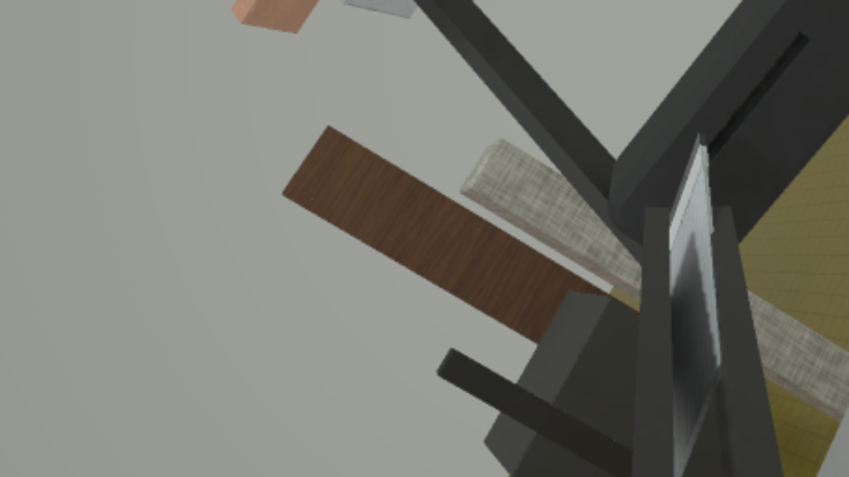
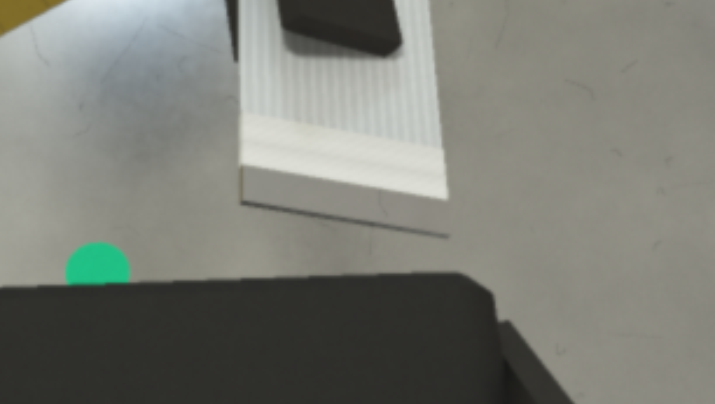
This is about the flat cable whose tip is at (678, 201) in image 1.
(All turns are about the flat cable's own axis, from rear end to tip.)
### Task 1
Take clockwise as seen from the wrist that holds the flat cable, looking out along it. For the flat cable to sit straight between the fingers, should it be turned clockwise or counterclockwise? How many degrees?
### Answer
counterclockwise, 18°
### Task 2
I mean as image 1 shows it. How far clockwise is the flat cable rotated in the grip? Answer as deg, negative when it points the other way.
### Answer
18
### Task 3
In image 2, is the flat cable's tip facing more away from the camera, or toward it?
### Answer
toward
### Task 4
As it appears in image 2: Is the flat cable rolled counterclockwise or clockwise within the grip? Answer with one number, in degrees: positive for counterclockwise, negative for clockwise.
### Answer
18
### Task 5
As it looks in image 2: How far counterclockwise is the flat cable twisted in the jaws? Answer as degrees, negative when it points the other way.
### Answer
18
